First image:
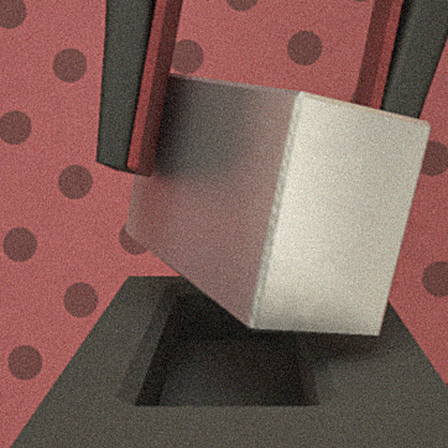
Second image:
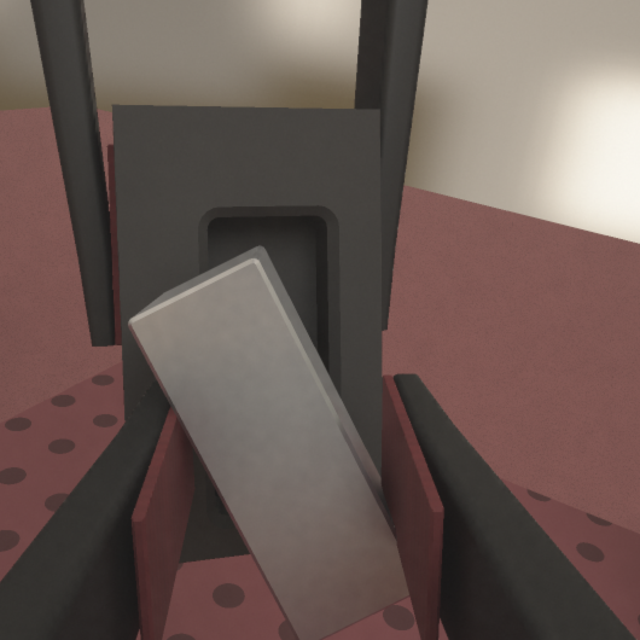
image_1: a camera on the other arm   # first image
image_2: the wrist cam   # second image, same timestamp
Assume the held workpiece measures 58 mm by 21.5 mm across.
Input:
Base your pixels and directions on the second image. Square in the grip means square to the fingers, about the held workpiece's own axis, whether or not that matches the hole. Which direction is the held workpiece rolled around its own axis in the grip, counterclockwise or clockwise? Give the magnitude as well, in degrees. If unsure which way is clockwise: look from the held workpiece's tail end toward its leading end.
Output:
Counterclockwise, 26°
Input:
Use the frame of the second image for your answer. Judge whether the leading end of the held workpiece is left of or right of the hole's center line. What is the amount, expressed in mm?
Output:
0 mm
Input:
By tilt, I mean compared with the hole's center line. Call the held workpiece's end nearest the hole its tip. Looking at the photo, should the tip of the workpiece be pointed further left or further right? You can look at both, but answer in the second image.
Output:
It should be pointed further left.
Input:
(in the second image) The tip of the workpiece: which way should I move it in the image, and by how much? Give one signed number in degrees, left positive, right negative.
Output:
11°
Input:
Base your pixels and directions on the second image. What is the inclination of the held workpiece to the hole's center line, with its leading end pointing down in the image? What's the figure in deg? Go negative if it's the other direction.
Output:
-1
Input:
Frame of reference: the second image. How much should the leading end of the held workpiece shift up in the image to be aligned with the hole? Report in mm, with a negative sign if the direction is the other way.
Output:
5
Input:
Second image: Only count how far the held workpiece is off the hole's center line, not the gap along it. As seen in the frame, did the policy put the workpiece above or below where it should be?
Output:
Below
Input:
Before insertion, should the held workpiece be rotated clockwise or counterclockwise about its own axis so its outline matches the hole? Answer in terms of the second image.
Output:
Clockwise
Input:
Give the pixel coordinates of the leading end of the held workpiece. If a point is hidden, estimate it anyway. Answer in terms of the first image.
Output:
(233, 278)
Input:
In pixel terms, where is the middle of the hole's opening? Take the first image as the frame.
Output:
(232, 328)
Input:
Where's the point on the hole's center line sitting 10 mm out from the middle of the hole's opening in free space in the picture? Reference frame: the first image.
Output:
(232, 269)
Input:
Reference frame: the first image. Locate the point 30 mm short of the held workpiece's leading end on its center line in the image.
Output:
(268, 98)
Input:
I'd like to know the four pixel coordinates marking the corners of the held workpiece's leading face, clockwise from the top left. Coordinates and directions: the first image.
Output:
(127, 233), (221, 244), (375, 338), (251, 331)
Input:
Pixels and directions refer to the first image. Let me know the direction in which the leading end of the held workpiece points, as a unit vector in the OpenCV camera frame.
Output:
[-0.20, 0.95, 0.24]
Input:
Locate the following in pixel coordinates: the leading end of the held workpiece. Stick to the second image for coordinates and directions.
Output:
(280, 403)
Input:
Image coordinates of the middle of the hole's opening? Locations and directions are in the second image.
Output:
(273, 367)
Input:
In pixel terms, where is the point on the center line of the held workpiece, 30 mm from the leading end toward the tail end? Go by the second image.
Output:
(279, 458)
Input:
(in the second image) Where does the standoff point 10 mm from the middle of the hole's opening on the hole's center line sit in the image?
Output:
(282, 378)
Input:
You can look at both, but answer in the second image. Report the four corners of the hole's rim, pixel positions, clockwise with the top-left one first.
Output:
(207, 217), (329, 215), (333, 507), (216, 520)
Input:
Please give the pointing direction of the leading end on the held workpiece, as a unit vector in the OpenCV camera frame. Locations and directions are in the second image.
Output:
[-0.04, -0.10, 0.99]
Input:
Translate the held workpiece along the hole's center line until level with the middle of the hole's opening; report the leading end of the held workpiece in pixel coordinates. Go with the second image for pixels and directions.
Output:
(273, 394)
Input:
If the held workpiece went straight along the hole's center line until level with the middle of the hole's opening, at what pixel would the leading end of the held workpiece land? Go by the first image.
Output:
(233, 319)
